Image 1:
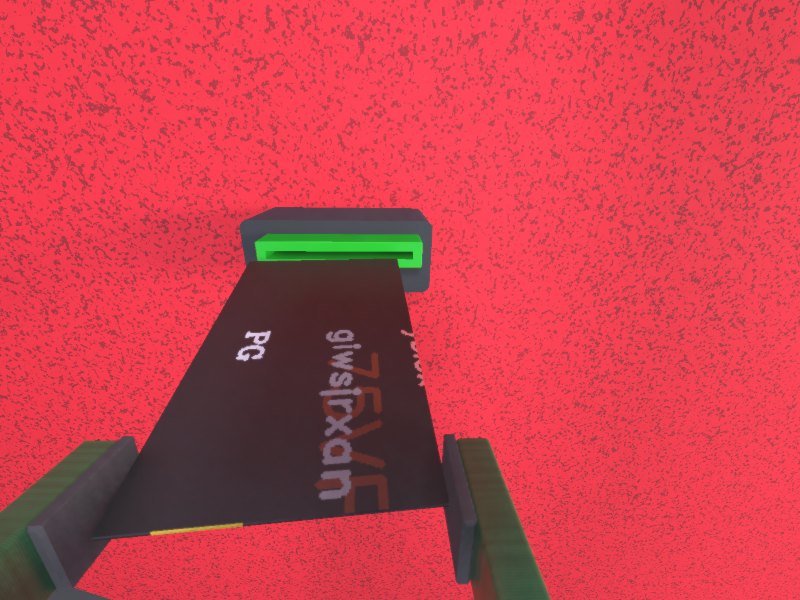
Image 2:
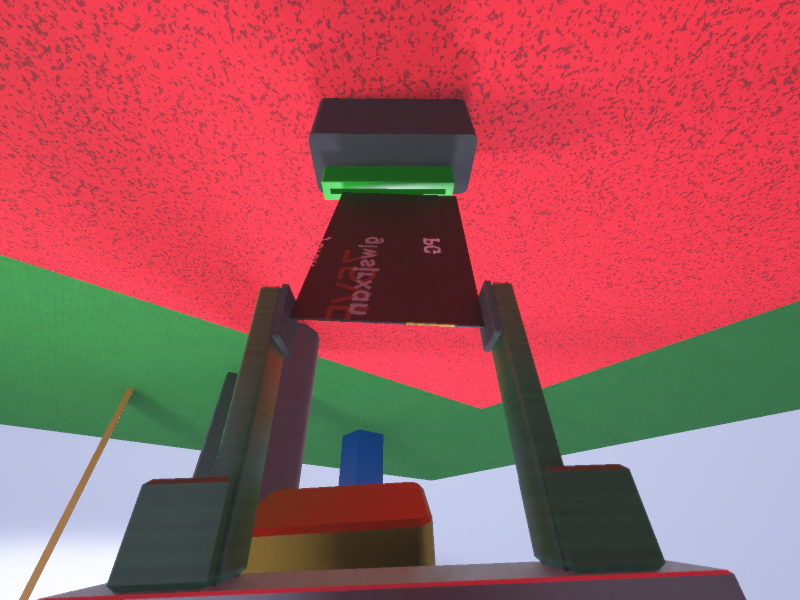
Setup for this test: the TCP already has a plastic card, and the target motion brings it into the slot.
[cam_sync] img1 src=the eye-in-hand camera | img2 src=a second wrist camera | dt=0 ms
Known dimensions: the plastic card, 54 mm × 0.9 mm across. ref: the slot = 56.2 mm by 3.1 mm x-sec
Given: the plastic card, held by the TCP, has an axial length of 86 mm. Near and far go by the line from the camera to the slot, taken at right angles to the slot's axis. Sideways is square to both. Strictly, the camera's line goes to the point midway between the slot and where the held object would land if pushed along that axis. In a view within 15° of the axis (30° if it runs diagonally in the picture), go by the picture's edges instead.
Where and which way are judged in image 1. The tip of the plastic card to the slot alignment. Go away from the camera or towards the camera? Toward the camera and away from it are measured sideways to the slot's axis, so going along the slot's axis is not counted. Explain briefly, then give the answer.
Image 1: tip at (325, 260), slot at (340, 255)
Image 2: tip at (399, 194), slot at (388, 191)
Let g be the gap along the axis, d the offset away from image 1's camera, and s the offset to the right in image 1
s ≈ -4.0 mm
In image 1 it looks 4.1 mm out along the axis: 0.3 g + 0.95 d + 0.05 s = 4.1
In image 2 it looks 1.4 mm out along the axis: 0.56 g - 0.73 d - 0.39 s = 1.4
Solving: g = 4.0 mm, d = 3.3 mm
Answer: Towards

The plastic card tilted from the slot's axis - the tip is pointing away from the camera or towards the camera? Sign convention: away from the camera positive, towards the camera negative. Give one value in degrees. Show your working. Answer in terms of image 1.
Tip at (325, 260)
50 mm back along its center line: (308, 356)
If it were straight, that would be at (290, 322)
The difference has a component of 26.5 px away from the camera
At about 3.62 px/mm, that's 26.5 / 3.62 = 7.3 mm
Its back end leans asin(7.3 / 50) = 8° that way, so its tip points towards the camera
Answer: -8

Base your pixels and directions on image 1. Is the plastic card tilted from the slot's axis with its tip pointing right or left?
Left

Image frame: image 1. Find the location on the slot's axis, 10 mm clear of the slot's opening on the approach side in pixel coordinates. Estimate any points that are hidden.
(336, 262)

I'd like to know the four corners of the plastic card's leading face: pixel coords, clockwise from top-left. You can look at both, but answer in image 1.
(253, 260), (393, 258), (393, 260), (254, 263)

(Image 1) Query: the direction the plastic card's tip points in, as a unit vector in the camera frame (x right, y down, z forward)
[-0.10, -0.56, 0.82]

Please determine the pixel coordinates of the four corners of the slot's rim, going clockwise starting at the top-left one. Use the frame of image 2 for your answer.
(329, 188), (446, 188), (445, 194), (330, 194)

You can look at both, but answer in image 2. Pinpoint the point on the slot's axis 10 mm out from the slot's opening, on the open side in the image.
(388, 204)

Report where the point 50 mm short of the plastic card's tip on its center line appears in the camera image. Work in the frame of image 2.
(393, 251)

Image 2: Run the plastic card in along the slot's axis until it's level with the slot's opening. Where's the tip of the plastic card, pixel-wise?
(398, 189)

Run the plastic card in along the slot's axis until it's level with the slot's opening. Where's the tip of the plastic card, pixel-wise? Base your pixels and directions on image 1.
(326, 257)

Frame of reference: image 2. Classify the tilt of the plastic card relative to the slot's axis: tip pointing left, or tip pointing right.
Right

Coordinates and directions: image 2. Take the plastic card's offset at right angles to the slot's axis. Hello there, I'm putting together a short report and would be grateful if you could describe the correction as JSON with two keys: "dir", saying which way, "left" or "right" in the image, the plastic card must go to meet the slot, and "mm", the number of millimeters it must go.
{"dir": "left", "mm": 5.1}
